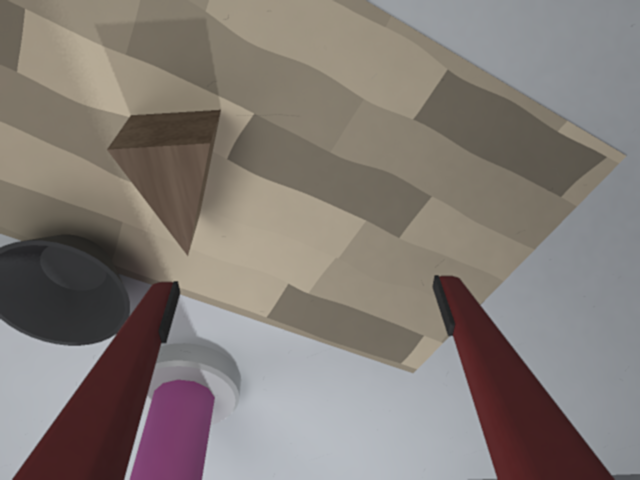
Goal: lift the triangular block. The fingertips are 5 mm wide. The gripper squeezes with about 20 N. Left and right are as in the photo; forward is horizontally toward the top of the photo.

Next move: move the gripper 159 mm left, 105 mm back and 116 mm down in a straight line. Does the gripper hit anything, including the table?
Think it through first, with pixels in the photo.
Path of the gripper's tip: (307, 283) to (44, 291)
Height above the table: 163 mm to 47 mm
Nothing is in the way.
Answer: No
